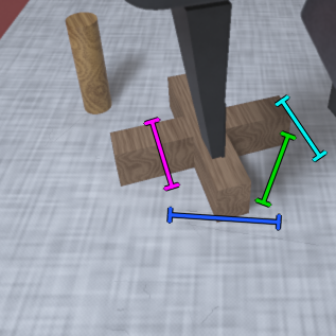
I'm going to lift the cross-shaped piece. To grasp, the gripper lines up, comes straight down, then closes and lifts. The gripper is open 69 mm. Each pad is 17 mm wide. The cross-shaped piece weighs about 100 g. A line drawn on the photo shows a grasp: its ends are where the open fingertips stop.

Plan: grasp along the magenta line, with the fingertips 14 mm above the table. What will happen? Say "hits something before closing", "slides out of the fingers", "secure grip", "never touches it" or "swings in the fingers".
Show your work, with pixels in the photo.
Open fingertips: (151, 121) and (171, 186)
Way in: clear.
The fingers overlap it by 18 mm from their tips.
Width at the pads: 23 mm
Once gripped, the pads press on it head-on.
Weight: about 100 g
Center of mass: (204, 138), 33 mm horizontally from the middle of where it's gripped
The pads can hold that.
Answer: secure grip
